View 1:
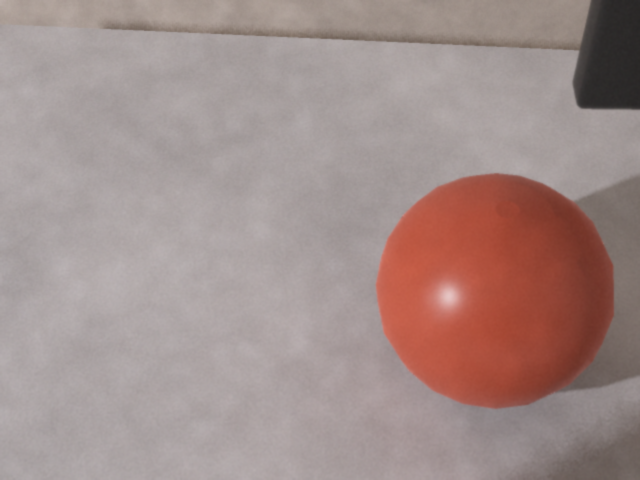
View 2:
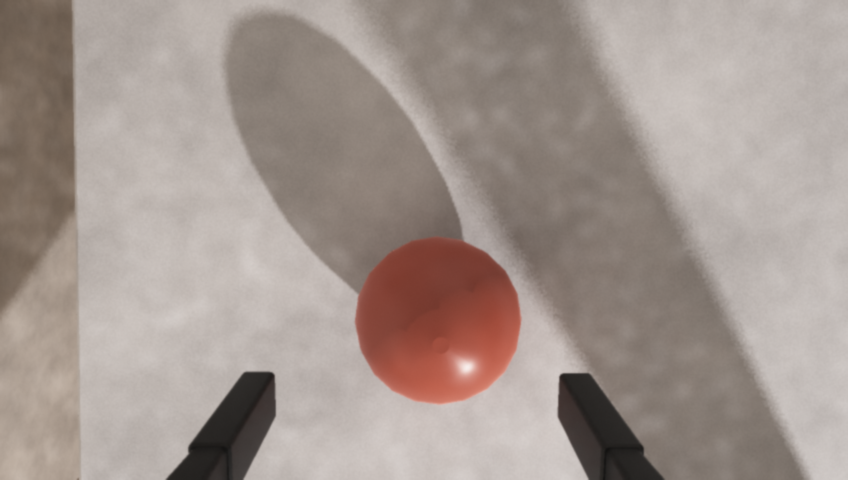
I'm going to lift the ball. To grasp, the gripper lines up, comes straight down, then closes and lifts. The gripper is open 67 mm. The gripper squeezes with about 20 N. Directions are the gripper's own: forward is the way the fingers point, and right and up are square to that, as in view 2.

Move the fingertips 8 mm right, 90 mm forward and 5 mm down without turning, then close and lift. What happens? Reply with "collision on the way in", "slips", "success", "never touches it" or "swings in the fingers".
success

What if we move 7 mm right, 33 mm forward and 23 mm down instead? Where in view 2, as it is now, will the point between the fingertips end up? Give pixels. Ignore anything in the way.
[440, 427]

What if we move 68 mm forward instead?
[417, 316]

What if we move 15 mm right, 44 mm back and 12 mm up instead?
[508, 429]

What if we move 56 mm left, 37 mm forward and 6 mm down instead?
[228, 363]

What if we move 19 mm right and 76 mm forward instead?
[471, 311]

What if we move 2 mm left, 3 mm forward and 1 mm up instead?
[410, 387]

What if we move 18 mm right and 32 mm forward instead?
[480, 351]
